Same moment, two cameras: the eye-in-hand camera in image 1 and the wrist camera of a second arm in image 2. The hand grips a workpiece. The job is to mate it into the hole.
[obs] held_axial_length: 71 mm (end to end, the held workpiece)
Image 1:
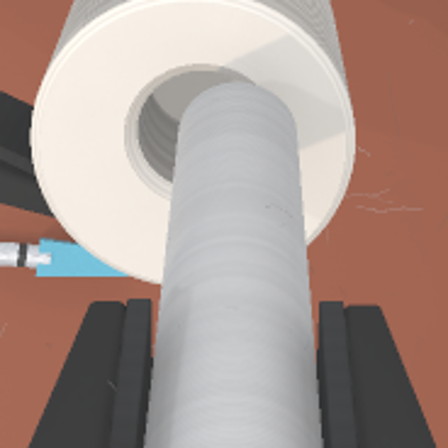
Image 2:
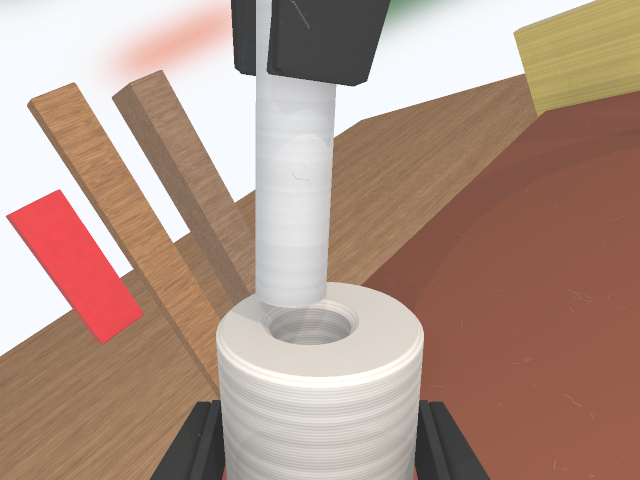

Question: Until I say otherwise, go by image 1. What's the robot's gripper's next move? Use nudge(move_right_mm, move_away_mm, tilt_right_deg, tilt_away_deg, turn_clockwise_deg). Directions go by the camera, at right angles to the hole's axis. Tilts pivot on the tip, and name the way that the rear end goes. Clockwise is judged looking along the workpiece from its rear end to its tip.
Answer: nudge(-4.7, 2.8, 0, -3, 0)
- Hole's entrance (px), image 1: (202, 136)
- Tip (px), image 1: (237, 136)
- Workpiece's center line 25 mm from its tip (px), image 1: (236, 248)
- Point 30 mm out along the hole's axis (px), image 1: (192, 259)
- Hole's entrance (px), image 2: (310, 319)
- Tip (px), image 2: (290, 292)
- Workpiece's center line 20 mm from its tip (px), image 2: (293, 204)
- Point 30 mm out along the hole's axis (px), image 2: (309, 184)
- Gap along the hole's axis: 0.5 cm
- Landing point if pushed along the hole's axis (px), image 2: (291, 312)
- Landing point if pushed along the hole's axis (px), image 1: (237, 119)
